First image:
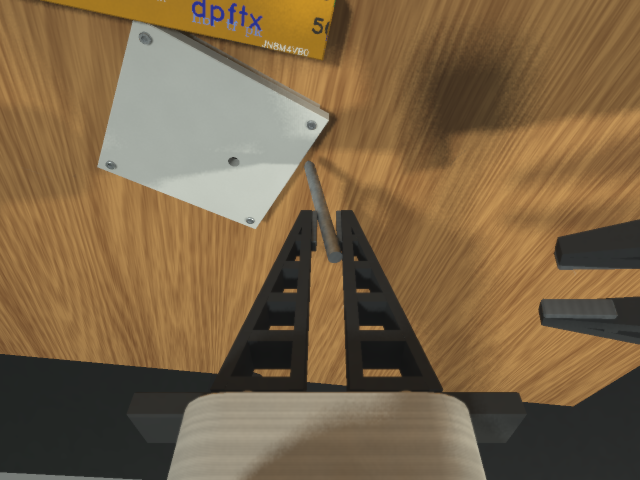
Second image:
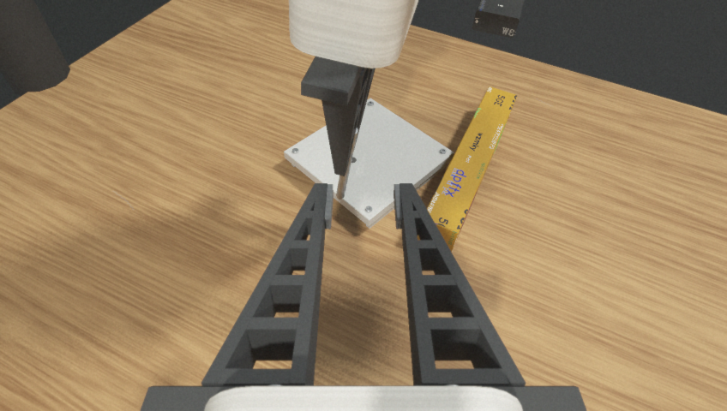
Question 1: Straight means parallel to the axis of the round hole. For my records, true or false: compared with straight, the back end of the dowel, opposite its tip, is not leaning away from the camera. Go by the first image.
True
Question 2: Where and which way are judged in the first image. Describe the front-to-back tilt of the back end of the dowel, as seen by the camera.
Leaning toward the camera
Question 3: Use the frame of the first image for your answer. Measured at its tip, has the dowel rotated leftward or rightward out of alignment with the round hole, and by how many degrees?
Leftward, 7.5°
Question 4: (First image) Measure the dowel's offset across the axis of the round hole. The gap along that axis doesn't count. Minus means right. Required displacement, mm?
34 mm
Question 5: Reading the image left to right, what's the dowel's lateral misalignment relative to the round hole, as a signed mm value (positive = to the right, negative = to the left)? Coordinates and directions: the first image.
+34 mm
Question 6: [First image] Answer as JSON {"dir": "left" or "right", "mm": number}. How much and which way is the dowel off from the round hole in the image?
{"dir": "right", "mm": 34}
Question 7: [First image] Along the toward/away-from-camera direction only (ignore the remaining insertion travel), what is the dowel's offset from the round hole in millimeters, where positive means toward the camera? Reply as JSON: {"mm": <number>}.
{"mm": 9}
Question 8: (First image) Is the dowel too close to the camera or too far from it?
Too close
